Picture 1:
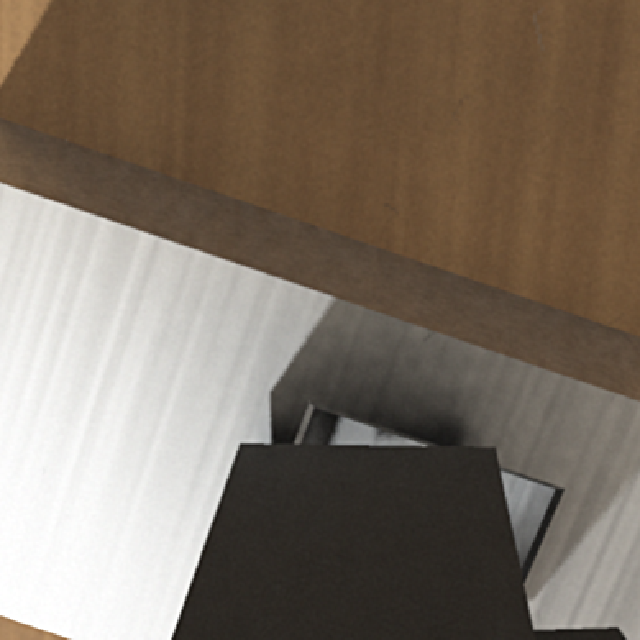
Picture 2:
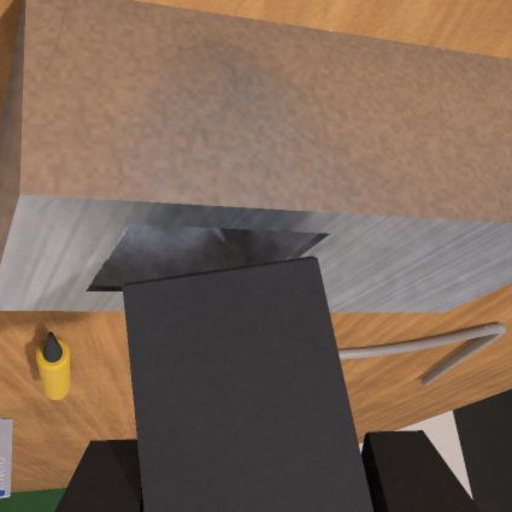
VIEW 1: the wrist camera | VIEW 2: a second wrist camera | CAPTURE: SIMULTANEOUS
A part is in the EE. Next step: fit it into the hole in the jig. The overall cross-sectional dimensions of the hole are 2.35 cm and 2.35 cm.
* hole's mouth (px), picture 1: (391, 561)
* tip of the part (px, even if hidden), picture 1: (368, 560)
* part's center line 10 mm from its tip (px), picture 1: (364, 620)
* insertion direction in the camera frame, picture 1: [0.06, -0.20, 0.98]
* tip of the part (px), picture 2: (219, 293)
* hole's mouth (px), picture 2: (199, 264)
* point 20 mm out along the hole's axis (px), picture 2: (214, 429)
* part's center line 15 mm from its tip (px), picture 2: (238, 415)
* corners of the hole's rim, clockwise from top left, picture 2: (133, 226), (323, 235), (248, 292), (90, 290)
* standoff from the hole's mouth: 3 mm
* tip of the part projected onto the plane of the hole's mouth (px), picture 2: (217, 267)
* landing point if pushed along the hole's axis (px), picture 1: (366, 542)
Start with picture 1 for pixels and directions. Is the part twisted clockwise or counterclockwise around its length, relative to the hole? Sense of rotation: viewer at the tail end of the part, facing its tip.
counterclockwise
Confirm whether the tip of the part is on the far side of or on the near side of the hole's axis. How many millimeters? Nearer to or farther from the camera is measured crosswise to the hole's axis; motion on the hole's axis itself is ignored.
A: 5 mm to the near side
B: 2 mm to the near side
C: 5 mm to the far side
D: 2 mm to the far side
B
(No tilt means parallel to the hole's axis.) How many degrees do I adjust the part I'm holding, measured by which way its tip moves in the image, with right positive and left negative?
-3.2°
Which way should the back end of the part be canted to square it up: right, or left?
It should be canted right.
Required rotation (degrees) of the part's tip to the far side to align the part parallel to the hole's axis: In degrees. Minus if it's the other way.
-1.4
